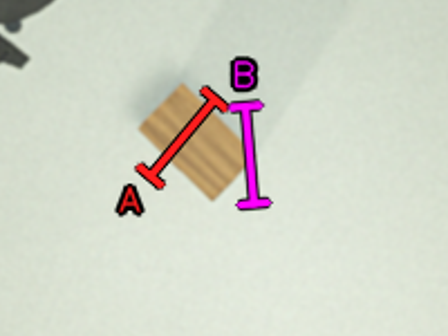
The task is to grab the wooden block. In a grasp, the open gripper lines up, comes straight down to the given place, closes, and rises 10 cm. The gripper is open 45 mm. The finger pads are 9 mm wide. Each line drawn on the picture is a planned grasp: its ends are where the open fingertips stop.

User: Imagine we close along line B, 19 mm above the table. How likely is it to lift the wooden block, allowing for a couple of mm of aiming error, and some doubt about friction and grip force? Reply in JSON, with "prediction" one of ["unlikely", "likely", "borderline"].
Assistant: {"prediction": "unlikely"}
